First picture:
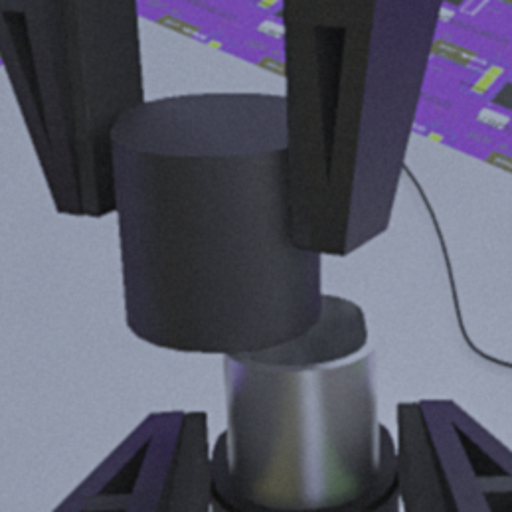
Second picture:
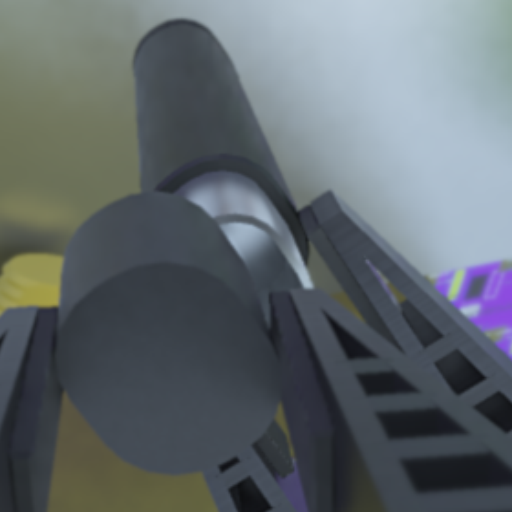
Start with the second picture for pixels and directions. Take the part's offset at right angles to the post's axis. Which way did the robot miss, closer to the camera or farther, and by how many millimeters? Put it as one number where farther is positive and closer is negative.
-2.6 mm
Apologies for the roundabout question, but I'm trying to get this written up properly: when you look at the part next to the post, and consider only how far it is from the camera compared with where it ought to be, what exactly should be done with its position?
Move it farther from the camera
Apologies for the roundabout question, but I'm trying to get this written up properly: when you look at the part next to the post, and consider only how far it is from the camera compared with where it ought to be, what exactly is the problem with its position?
It's too close to the camera
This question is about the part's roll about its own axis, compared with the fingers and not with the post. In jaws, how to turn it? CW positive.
+30°
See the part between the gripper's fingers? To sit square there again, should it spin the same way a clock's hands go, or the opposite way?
It should spin the same way as a clock's hands, by 30°.
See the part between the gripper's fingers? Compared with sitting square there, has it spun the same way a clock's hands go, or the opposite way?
It has spun the opposite way to a clock's hands, by 30°.
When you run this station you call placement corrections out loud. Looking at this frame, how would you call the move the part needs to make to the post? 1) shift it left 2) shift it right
2
